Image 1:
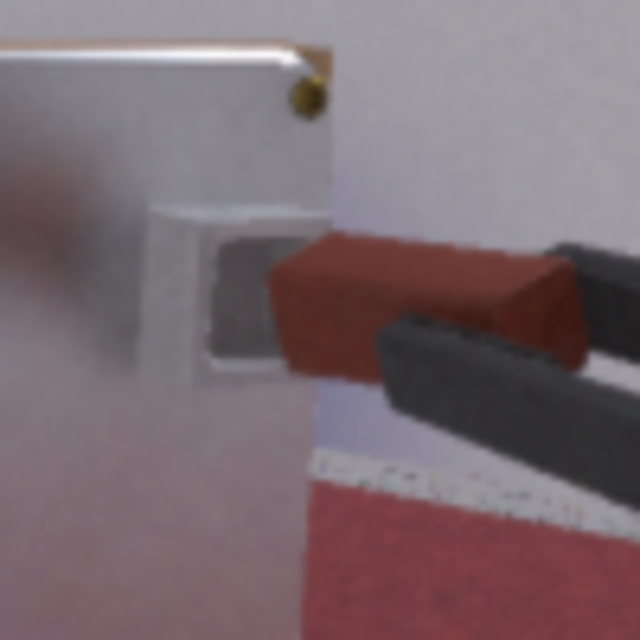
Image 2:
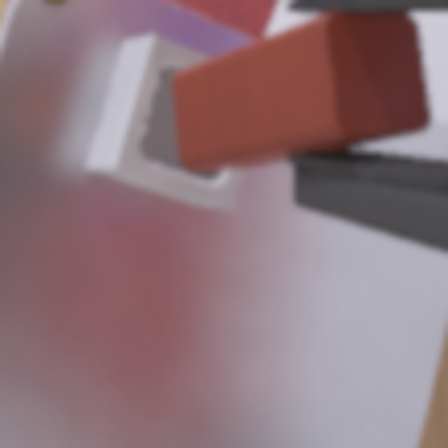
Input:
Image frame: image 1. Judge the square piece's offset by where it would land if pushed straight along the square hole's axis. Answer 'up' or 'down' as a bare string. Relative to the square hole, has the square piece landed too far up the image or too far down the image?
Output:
up
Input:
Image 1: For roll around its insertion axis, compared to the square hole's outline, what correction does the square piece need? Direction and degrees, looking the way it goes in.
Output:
Clockwise 21°
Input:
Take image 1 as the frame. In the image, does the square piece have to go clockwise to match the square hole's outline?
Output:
Yes.
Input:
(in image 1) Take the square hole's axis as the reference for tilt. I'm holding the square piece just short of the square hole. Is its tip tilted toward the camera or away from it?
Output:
Toward the camera.
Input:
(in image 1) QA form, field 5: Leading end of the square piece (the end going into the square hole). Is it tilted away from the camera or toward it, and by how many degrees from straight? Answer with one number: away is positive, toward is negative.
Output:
-6°
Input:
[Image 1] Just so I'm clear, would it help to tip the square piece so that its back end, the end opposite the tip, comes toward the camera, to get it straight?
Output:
Yes
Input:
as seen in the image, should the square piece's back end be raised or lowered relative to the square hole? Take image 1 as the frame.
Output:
it should be lowered.
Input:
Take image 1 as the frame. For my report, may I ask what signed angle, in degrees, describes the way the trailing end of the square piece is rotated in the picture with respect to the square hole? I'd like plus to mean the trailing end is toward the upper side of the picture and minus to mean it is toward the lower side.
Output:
+4°
